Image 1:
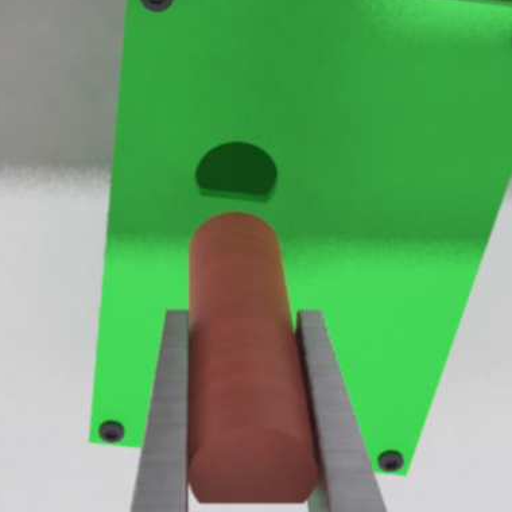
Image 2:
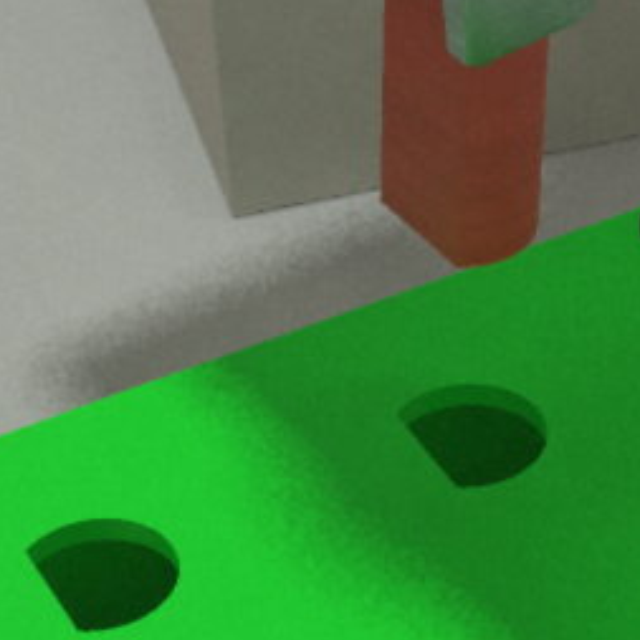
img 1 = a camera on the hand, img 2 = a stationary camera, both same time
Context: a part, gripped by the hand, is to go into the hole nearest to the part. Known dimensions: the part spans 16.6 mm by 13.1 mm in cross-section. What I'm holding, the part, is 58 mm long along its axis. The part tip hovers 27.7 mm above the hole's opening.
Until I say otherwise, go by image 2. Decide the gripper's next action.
Tilt the part's back end 4 degrees left, pivoting on its leading end. Turn it 7 degrees clockwise, as seen from its back end. Shift the part 0.9 mm to the near side. Then push it straight in.
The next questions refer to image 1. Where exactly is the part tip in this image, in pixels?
(234, 252)
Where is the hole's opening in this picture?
(236, 178)
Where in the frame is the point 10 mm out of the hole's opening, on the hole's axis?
(237, 203)
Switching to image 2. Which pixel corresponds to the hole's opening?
(467, 434)
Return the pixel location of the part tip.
(456, 219)
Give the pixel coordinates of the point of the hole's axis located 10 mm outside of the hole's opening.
(463, 361)
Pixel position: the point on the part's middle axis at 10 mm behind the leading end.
(459, 137)
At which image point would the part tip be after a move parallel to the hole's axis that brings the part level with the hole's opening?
(466, 429)
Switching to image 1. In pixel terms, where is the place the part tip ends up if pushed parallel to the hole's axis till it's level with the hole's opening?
(232, 176)
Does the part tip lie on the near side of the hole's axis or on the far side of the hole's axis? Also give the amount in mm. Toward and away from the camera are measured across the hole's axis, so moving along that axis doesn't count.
0.5 mm to the near side
